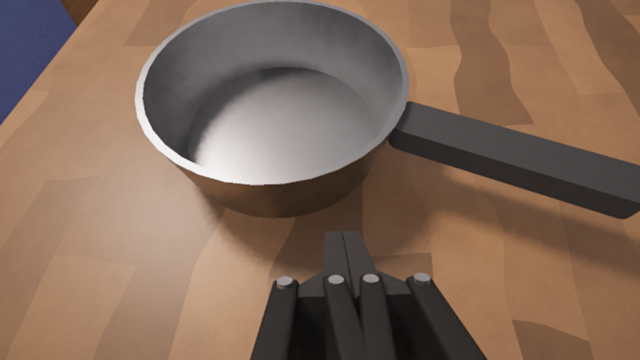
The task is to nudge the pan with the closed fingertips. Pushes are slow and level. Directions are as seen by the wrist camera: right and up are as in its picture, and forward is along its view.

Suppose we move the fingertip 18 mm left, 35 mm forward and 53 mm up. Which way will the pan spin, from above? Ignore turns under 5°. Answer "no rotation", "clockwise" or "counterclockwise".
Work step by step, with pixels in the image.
The push goes from (342, 257) to (303, 140).
In the image, it goes mostly up.
The center of mass is at (291, 116). Projected to the push's height, it's at (289, 96).
The push's line passes through the center of mass.
Pushing up, through the center of mass, slides it with almost no turn.
Answer: no rotation

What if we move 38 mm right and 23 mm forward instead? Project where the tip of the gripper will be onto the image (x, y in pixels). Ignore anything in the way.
(418, 245)
